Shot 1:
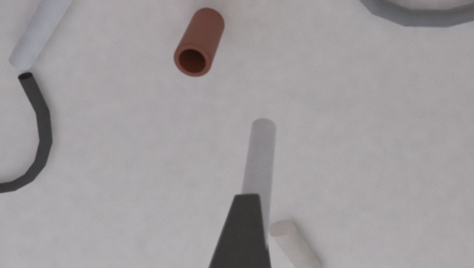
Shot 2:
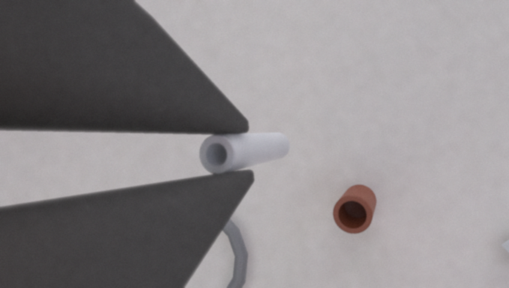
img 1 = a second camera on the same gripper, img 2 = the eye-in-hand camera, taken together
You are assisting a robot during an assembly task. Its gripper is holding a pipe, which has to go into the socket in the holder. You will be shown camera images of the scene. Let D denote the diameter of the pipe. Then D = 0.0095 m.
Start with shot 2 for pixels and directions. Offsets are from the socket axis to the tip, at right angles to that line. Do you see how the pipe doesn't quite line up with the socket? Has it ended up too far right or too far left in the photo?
It's ended up too far left.

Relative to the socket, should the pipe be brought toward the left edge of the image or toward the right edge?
It should be brought toward the right edge.

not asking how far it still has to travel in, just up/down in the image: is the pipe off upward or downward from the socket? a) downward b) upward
b

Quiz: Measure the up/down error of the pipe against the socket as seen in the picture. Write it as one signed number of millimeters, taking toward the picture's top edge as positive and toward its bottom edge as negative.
+24.1 mm
